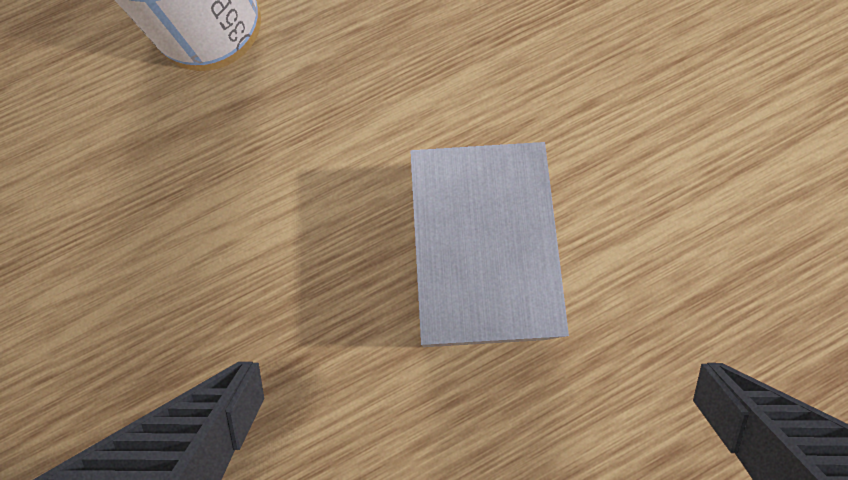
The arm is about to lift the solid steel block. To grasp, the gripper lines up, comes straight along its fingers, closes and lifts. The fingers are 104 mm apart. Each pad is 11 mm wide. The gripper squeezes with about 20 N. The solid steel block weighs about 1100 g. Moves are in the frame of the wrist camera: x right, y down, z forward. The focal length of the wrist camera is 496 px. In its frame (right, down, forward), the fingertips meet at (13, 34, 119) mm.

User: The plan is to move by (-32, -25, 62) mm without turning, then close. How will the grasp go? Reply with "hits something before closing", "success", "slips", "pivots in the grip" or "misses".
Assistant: hits something before closing

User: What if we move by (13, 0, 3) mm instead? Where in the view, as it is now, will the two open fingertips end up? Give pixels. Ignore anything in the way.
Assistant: (317, 376) and (741, 378)

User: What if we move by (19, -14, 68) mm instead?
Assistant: (369, 292) and (646, 291)

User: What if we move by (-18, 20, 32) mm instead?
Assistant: (237, 415) and (579, 416)

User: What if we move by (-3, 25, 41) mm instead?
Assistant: (293, 422) and (616, 424)

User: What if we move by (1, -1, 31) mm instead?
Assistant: (298, 348) and (642, 349)

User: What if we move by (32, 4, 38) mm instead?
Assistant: (400, 359) and (731, 360)
